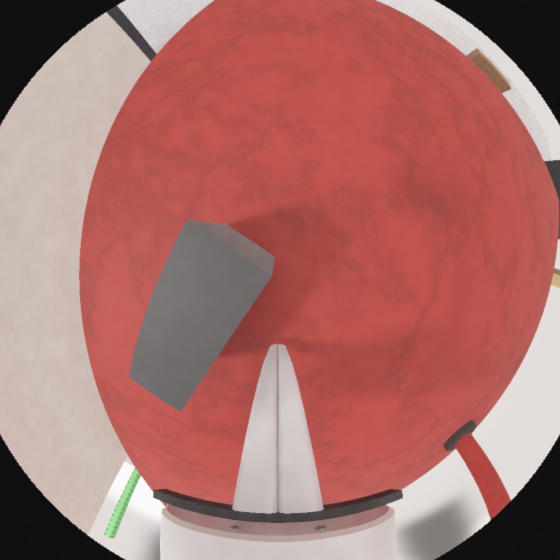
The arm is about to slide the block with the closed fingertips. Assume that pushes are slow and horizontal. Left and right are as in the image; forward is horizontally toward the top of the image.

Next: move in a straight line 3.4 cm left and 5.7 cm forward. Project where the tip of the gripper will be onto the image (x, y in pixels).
(224, 265)

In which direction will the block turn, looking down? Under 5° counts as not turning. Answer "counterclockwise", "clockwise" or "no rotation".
counterclockwise
